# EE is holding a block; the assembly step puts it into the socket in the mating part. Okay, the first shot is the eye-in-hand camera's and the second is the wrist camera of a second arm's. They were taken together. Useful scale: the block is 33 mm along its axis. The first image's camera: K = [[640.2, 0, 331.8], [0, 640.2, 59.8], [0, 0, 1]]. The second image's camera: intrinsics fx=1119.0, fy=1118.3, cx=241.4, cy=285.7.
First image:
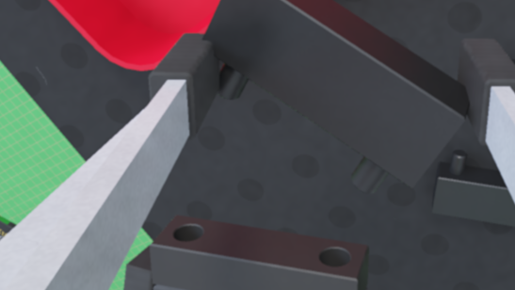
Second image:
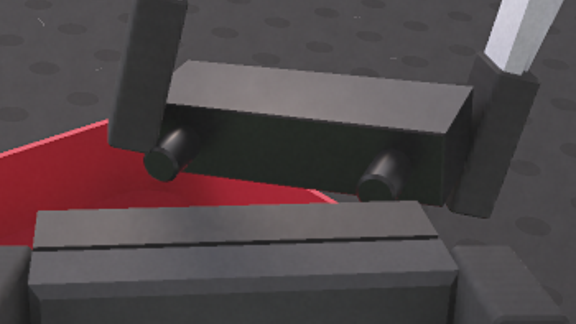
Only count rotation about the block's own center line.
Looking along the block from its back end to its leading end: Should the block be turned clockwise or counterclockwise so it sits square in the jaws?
counterclockwise
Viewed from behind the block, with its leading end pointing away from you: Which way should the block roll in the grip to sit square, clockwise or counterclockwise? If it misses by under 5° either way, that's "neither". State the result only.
counterclockwise
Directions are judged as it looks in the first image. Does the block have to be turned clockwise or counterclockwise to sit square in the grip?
counterclockwise
